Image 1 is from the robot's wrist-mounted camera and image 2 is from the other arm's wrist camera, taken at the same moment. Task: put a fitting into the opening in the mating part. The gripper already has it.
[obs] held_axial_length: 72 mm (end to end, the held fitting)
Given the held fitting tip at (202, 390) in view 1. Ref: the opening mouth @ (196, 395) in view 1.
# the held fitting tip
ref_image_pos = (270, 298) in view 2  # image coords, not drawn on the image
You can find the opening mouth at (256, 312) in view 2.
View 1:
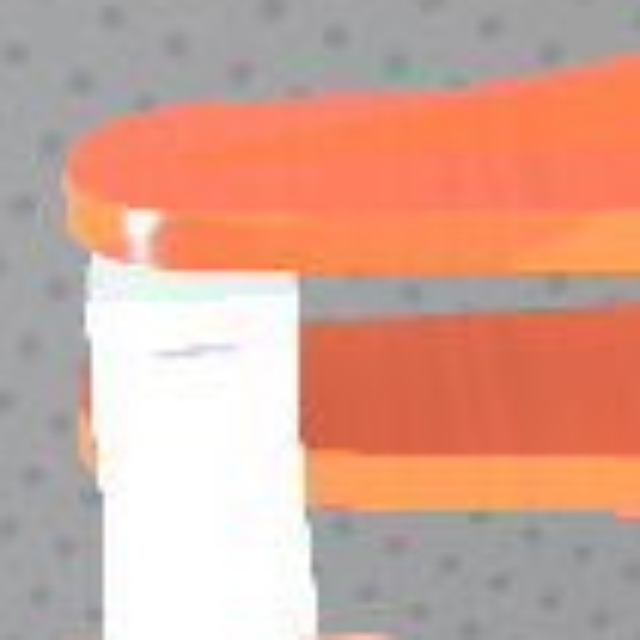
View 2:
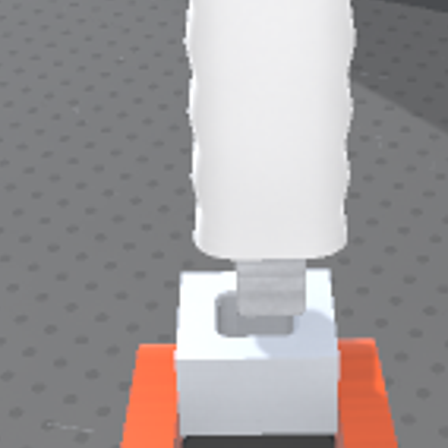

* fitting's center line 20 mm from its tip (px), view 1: (206, 522)
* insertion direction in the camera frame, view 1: [0.01, -0.56, 0.83]
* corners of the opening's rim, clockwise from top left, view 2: (218, 292), (292, 291), (295, 333), (217, 335)
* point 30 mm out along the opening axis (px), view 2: (250, 34)
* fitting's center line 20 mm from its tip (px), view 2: (269, 118)
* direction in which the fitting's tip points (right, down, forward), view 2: [0.01, 0.81, 0.59]
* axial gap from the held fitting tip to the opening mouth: 2.1 mm
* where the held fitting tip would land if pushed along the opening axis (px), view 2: (270, 315)
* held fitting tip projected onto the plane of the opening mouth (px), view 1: (201, 378)
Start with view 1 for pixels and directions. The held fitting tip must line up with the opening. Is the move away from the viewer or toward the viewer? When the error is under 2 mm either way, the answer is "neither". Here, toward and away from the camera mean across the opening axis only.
neither
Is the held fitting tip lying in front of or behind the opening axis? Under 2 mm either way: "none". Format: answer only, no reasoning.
none
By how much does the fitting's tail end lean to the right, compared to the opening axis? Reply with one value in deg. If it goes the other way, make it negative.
0
